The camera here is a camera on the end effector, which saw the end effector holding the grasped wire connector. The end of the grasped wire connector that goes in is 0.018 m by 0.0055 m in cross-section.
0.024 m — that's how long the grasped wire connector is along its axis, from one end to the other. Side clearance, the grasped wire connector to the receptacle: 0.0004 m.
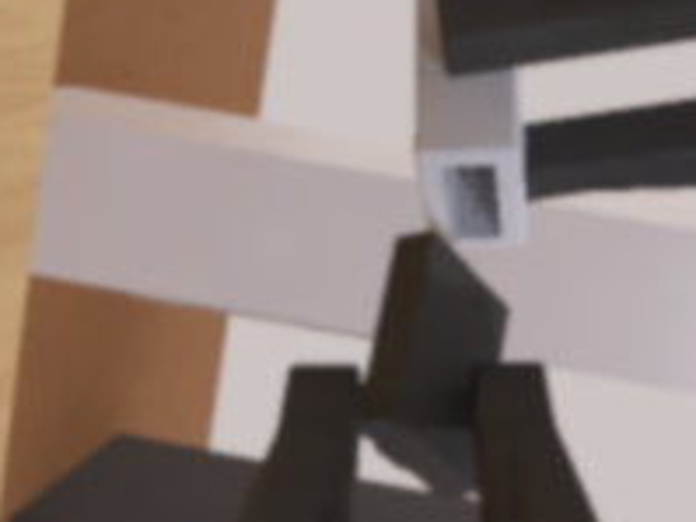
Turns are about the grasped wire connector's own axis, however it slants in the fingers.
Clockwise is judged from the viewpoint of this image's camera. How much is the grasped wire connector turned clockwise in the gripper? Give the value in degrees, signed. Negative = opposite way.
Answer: -31.4

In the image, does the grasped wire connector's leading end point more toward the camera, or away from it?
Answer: away

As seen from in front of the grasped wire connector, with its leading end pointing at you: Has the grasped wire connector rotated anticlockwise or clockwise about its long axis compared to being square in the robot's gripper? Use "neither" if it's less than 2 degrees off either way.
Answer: clockwise

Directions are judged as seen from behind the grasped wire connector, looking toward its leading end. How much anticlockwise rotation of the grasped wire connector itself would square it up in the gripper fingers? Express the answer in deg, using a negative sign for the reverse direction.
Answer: -31.4

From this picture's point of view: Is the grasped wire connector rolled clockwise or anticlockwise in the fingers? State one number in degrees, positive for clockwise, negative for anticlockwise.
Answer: -31.4
